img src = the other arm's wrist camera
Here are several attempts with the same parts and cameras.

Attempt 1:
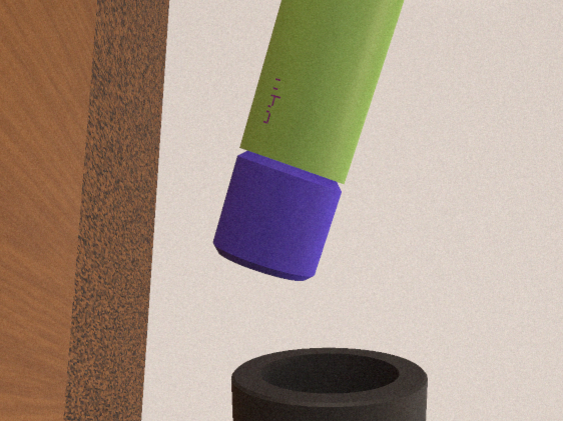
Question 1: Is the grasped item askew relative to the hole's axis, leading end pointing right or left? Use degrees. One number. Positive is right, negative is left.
-18
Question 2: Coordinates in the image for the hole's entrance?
(329, 371)

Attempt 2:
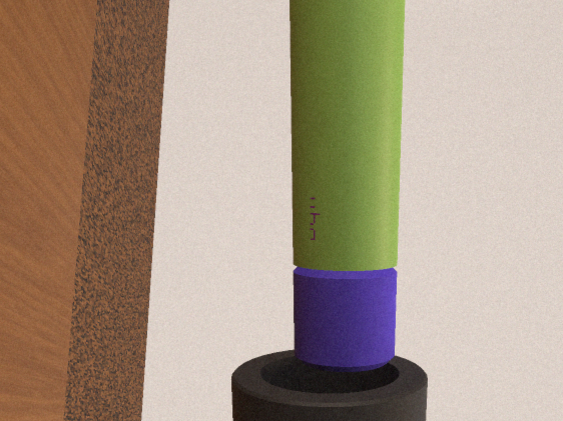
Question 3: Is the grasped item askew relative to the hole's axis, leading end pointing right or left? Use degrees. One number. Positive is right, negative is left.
0
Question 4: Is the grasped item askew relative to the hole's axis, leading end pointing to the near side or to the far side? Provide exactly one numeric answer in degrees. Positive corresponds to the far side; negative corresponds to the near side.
0
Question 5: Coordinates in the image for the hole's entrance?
(329, 371)

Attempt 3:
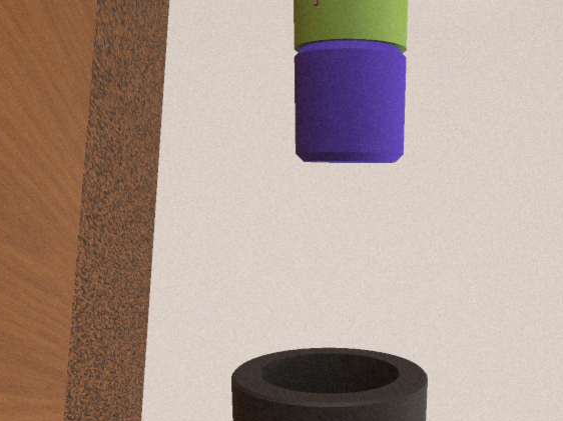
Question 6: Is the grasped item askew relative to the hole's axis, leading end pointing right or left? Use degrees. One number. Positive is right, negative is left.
0
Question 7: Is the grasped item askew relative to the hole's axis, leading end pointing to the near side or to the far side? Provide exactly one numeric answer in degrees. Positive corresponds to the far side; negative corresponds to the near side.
0
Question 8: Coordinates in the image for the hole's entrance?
(329, 371)

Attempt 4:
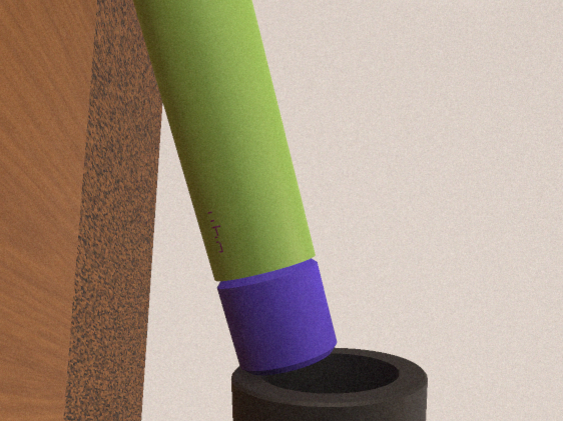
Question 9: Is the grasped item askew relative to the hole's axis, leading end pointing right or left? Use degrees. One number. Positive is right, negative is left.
14
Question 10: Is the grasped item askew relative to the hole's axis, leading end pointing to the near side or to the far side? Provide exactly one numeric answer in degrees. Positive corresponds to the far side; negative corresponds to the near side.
-1
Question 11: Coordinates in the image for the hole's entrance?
(329, 371)

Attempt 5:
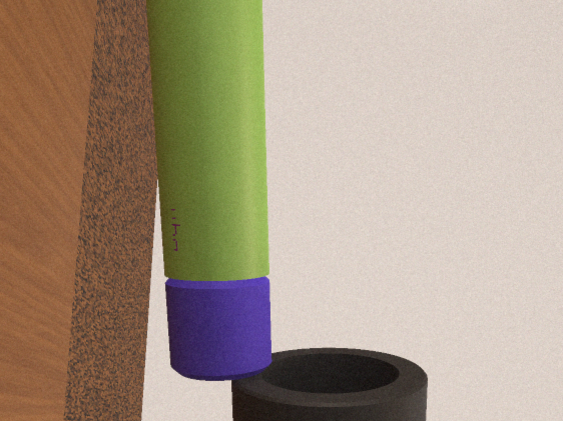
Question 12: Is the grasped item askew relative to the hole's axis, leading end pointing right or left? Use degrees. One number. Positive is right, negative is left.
0
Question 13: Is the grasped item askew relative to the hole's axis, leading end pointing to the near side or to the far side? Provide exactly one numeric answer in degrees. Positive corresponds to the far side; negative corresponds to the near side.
-1
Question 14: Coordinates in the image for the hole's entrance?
(329, 371)

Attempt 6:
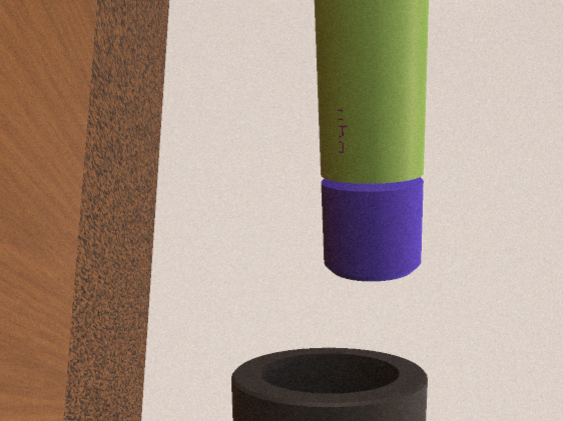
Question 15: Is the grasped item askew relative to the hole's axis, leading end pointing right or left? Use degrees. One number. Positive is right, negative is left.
2
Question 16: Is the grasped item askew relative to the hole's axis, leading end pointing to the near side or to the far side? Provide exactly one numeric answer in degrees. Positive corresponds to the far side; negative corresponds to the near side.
10
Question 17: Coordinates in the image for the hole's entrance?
(329, 371)

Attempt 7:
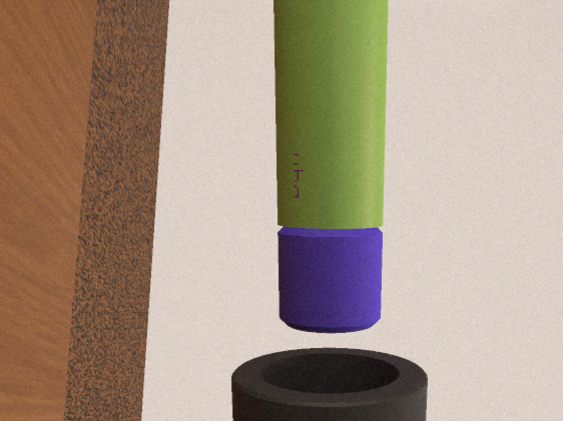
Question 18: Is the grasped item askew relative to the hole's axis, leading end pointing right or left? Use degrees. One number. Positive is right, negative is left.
0
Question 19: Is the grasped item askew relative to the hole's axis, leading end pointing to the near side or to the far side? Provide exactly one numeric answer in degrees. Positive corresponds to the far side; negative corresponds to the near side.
0
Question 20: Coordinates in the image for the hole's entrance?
(329, 371)

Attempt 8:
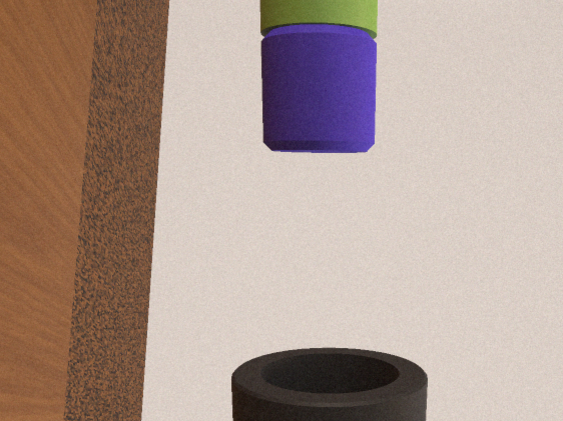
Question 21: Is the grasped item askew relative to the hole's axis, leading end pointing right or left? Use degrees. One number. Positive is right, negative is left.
0
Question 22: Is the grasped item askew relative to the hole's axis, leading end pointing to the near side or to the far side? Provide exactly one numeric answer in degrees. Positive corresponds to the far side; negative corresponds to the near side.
0
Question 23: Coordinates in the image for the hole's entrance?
(329, 371)
